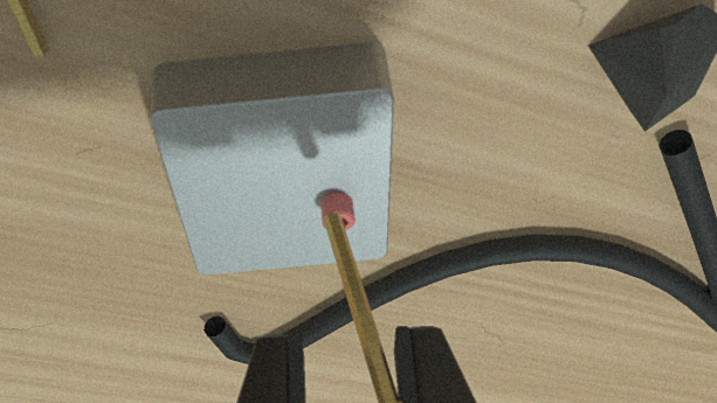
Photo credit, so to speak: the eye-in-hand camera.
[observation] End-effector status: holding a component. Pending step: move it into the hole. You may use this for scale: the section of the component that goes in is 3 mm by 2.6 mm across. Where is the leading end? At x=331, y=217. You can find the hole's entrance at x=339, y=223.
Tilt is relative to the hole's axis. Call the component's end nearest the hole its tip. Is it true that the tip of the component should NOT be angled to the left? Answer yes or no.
yes

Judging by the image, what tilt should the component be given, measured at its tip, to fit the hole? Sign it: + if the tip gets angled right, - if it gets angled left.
9°

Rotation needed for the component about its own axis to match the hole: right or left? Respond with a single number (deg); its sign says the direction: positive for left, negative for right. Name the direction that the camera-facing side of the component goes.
0

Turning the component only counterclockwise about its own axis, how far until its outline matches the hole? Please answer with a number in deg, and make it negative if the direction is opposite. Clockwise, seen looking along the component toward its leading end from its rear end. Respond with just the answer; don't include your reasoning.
0

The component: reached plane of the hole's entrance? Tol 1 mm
No

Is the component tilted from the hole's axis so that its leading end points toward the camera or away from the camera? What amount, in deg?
Toward, 2°

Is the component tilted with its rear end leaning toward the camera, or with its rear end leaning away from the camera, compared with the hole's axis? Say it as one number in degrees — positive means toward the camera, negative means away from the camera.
-2
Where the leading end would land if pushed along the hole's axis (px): x=328, y=188
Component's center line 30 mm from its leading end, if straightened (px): x=349, y=376
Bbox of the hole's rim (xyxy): [329, 217, 348, 229]

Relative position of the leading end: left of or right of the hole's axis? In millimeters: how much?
Left, 1.1 mm

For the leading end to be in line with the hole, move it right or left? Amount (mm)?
Right, 1.1 mm

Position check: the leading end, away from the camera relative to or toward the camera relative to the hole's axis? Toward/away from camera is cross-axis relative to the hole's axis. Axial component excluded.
Toward

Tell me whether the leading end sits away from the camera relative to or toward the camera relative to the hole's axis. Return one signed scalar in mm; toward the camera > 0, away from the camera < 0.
9.9
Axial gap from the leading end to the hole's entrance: 6.4 mm
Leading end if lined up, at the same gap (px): x=342, y=251
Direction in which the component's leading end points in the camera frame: [-0.21, -0.83, 0.52]
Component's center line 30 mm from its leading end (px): x=380, y=374
